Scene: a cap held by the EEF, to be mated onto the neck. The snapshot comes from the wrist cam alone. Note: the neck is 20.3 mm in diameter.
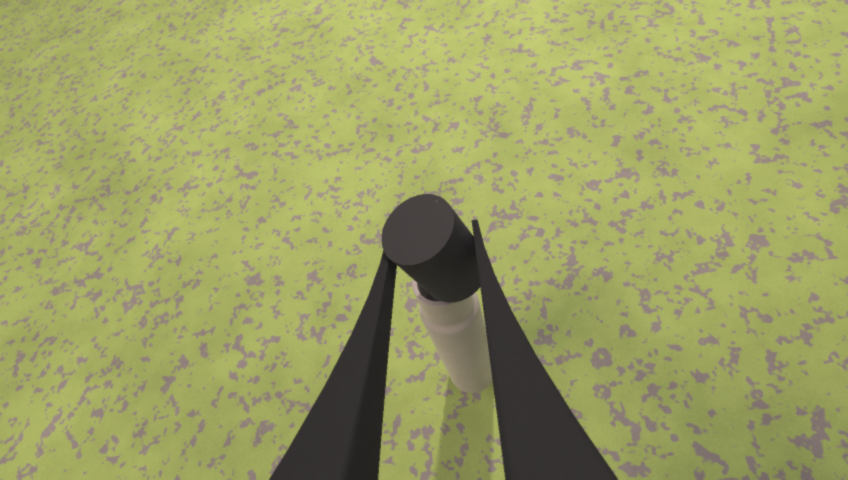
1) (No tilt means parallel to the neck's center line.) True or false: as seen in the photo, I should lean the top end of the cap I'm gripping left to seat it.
False
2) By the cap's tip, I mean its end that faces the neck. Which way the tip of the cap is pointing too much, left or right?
It points too much to the right.
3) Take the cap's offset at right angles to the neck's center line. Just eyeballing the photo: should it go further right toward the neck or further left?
It should go further left.
